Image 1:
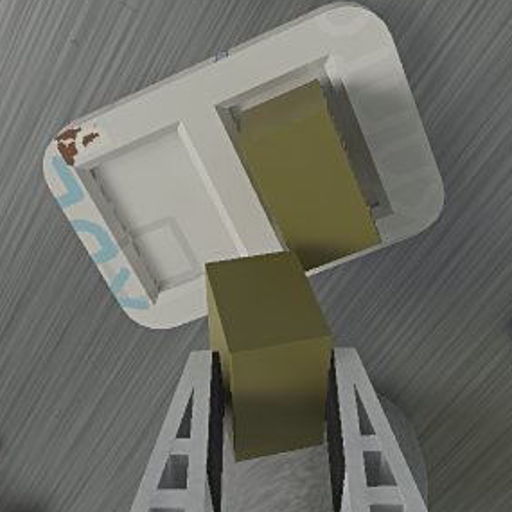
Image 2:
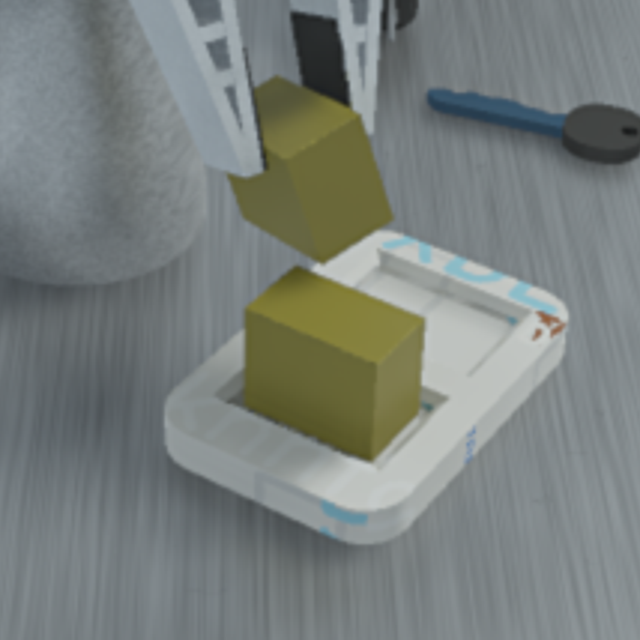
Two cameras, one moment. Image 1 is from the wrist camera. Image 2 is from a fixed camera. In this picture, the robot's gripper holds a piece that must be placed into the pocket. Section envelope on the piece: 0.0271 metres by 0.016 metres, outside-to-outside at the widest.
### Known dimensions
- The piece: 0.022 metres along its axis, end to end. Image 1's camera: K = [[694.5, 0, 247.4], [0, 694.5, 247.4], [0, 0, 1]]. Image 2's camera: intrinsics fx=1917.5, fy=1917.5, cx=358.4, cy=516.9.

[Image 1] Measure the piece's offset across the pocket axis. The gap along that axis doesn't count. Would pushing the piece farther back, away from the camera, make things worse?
Yes
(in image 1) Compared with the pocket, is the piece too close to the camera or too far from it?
Too far
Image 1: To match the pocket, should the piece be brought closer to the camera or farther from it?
Closer
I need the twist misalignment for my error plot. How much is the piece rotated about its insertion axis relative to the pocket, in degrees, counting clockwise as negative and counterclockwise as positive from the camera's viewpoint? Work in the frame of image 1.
-22°
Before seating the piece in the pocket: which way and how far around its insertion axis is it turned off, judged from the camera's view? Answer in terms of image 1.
clockwise 22°
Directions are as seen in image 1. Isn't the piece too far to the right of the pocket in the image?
Yes
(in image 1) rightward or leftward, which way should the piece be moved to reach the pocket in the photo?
leftward
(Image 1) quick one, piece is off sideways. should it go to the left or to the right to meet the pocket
to the left
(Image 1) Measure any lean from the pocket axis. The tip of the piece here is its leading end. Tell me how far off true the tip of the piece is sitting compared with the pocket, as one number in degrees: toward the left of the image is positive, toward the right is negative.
15°
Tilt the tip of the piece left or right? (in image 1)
Right
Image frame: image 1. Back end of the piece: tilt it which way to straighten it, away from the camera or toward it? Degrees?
Toward the camera, 10°
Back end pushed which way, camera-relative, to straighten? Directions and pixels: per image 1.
Toward the camera.
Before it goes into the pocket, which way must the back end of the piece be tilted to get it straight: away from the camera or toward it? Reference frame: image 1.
The back end must be tilted 10° toward the camera.
